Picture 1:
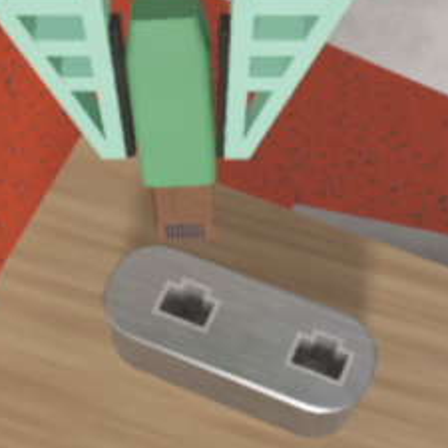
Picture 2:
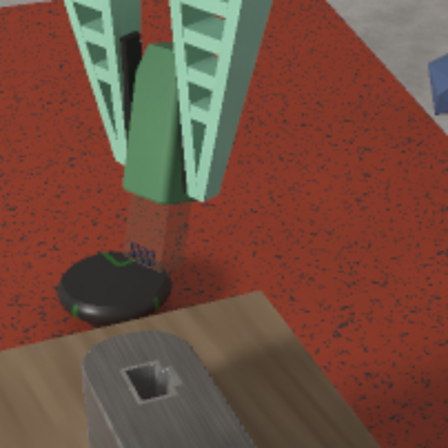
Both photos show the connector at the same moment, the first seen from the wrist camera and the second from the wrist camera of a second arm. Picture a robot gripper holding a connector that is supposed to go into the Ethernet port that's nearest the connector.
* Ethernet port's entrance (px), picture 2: (148, 382)
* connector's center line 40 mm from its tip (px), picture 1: (167, 41)
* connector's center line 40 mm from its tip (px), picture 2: (176, 76)
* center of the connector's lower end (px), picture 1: (185, 228)
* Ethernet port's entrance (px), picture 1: (186, 306)
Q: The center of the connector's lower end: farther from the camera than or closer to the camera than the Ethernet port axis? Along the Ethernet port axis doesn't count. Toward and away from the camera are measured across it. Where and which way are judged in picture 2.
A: farther
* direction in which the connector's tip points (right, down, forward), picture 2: [-0.12, 0.95, 0.28]
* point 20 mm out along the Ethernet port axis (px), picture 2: (142, 306)
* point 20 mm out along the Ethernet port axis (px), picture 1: (185, 265)
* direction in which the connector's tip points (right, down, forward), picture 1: [0.06, 0.62, 0.78]
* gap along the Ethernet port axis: 29.5 mm
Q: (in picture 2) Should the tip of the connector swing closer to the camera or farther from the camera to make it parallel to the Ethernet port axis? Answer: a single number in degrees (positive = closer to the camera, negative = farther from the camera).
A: -13.7
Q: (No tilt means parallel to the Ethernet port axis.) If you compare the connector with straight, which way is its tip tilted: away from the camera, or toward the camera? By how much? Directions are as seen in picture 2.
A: Toward the camera, 13.7 degrees
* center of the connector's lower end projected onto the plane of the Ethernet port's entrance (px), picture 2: (160, 376)
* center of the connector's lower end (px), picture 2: (152, 262)
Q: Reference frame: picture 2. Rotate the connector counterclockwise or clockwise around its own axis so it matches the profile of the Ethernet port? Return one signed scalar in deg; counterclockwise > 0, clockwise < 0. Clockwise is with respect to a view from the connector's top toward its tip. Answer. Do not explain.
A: -23.4
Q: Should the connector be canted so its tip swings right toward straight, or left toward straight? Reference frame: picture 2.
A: Right
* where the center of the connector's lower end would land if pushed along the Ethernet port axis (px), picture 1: (187, 293)
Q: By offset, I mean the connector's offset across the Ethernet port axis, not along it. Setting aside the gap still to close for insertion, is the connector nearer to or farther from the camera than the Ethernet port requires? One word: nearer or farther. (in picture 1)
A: farther
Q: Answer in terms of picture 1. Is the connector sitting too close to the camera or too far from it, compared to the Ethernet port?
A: Too far
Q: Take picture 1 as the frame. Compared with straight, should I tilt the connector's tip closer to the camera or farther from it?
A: Farther from the camera.
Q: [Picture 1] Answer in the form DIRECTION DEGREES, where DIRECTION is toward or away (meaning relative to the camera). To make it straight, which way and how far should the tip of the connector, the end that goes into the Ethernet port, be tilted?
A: away 17.1
